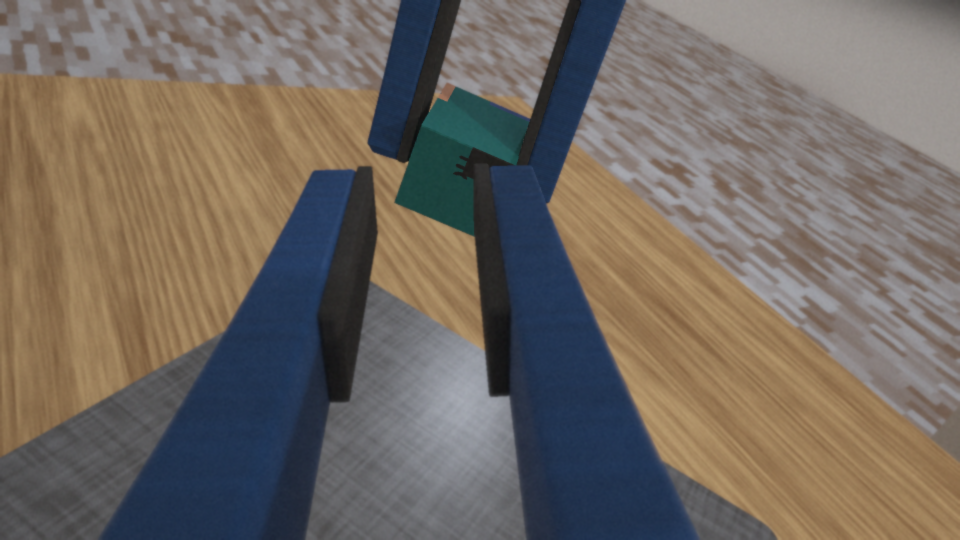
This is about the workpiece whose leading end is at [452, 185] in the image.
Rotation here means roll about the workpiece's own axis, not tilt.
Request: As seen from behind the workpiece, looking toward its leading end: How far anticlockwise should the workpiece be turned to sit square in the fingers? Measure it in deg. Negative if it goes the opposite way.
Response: -6
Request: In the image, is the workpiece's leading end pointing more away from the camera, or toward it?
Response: Toward
